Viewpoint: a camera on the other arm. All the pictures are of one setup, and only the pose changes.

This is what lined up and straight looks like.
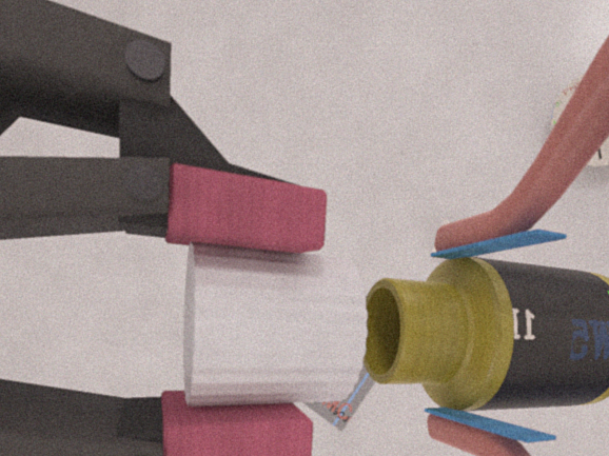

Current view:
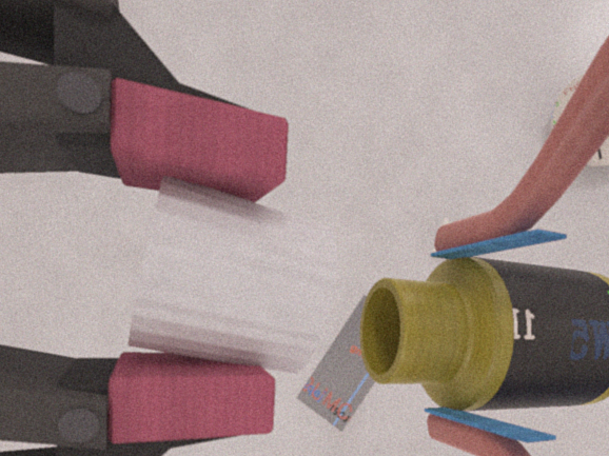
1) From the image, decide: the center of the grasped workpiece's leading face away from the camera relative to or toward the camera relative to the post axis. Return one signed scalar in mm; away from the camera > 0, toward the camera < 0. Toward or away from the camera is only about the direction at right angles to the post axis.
-1.4

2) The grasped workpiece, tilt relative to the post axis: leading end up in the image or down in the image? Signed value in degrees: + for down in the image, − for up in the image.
10

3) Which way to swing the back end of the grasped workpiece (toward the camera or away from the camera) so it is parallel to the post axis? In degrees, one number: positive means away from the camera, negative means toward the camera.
0
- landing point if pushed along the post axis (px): (384, 305)
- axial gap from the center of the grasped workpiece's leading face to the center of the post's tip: 16.2 mm

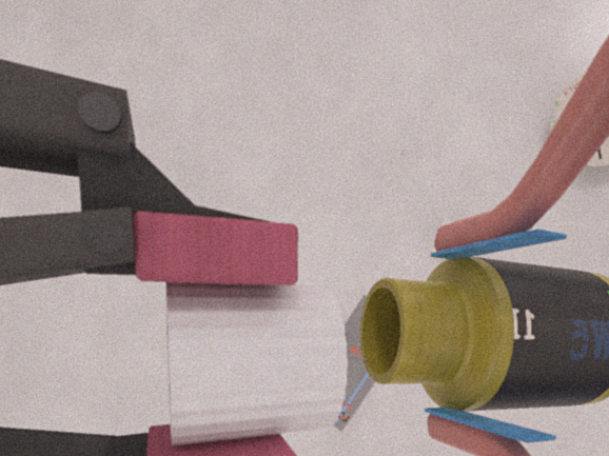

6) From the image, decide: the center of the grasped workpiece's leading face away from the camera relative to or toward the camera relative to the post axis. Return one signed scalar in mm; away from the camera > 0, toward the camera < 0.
0.7

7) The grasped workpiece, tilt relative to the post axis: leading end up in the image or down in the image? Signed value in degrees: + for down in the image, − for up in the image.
-3

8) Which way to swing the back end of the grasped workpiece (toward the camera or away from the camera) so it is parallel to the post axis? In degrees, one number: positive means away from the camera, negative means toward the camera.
-1
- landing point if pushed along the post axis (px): (377, 356)
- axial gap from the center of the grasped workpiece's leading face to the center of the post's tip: 12.1 mm

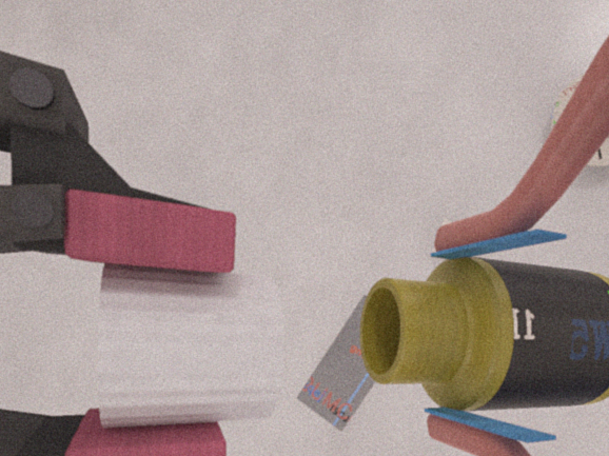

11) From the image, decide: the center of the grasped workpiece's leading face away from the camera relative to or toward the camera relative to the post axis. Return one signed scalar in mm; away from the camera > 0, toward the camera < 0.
6.3

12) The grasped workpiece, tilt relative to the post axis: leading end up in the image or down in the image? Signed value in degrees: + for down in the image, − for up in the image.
0

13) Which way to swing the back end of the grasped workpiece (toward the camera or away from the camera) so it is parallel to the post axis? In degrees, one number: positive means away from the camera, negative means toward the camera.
0
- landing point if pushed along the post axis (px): (366, 349)
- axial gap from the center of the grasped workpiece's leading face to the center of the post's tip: 21.9 mm

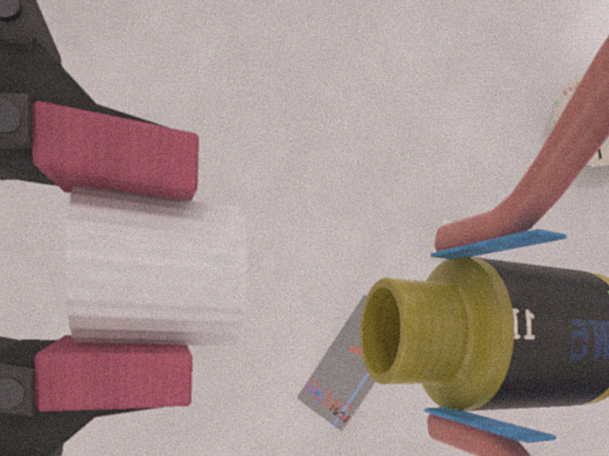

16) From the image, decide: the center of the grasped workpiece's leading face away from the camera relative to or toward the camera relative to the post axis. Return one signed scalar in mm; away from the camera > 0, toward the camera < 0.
14.3

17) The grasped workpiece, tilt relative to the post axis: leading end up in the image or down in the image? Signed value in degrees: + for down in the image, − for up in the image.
0

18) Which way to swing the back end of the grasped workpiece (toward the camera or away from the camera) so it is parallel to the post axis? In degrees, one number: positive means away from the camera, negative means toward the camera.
0
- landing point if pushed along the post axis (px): (355, 288)
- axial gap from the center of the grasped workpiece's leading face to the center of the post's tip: 27.1 mm
